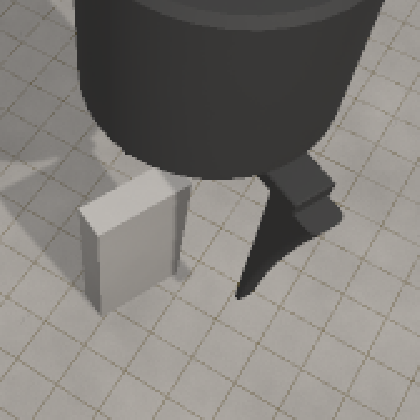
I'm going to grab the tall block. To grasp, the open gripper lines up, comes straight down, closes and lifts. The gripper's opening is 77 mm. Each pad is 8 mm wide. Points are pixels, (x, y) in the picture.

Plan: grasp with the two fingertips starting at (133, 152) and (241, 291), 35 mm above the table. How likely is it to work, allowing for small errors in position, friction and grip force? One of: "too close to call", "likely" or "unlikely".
too close to call
